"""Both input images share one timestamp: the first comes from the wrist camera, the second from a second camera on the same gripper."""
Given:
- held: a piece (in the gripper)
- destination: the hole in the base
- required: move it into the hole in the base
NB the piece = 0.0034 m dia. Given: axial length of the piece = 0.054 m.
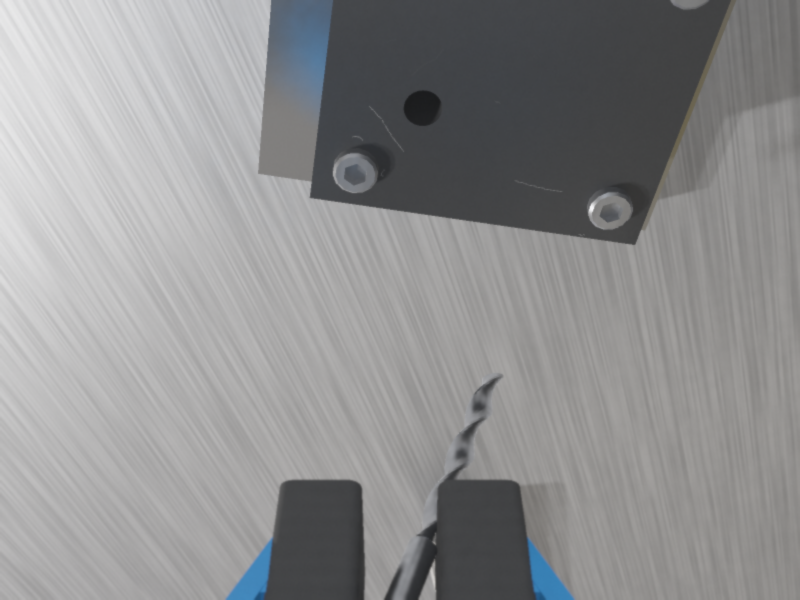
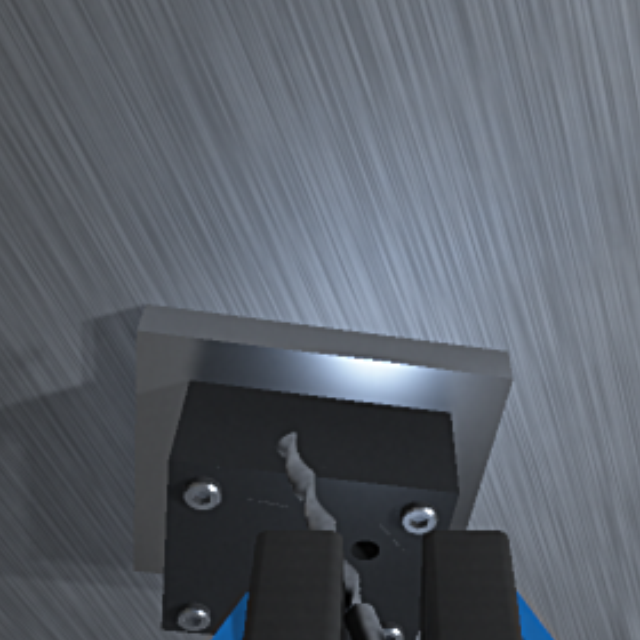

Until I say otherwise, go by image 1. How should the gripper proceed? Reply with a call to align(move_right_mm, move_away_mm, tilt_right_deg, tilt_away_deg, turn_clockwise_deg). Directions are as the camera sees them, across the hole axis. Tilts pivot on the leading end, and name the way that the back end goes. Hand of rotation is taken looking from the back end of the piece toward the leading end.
align(-6.1, -35.3, 19, 2, 0)
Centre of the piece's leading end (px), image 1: (492, 377)
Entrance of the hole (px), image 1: (422, 108)
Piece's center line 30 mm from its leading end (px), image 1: (422, 547)
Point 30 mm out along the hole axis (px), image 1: (427, 241)
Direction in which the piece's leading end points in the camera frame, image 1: [0.34, -0.57, 0.75]
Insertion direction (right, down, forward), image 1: [0.01, -0.61, 0.80]
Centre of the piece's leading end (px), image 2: (286, 440)
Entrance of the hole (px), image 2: (365, 550)
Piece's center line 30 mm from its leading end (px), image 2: (359, 615)
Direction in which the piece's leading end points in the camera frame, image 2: [-0.34, -0.55, 0.76]
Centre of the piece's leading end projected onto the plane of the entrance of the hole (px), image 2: (292, 386)
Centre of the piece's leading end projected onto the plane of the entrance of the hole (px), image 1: (486, 324)
